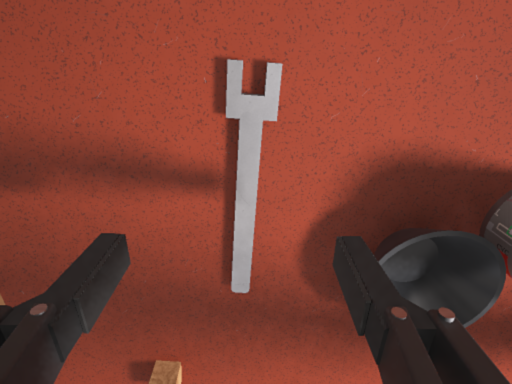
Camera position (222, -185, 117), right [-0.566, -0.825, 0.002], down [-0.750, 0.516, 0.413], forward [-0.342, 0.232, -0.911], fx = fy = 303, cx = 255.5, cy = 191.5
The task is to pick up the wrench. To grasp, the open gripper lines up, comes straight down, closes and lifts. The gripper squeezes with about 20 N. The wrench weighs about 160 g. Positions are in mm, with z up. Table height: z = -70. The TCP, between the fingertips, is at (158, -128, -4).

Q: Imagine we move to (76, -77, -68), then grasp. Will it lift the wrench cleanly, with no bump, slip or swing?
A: No.

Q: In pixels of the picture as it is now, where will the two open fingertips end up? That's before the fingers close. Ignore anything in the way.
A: (186, 302) and (308, 303)

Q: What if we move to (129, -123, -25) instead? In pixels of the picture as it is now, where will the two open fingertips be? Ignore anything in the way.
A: (173, 265) and (342, 266)

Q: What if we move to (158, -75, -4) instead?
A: (54, 296) and (244, 298)

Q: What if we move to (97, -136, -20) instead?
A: (223, 296) and (389, 298)

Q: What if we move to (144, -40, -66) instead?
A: (88, 267) and (219, 269)

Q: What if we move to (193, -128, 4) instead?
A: (62, 201) and (298, 204)

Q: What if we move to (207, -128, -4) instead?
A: (45, 167) and (278, 171)

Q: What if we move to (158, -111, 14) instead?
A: (86, 289) and (310, 291)
